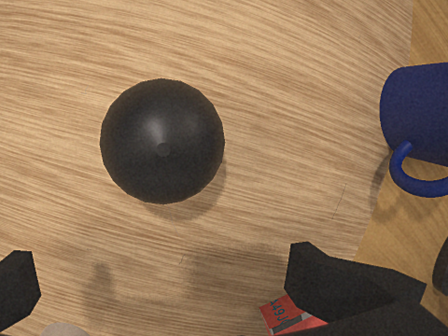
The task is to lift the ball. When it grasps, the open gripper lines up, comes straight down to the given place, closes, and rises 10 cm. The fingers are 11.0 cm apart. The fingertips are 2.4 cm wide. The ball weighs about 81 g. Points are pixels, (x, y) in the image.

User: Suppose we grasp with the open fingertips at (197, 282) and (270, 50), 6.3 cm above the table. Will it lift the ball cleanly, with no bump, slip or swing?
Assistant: No
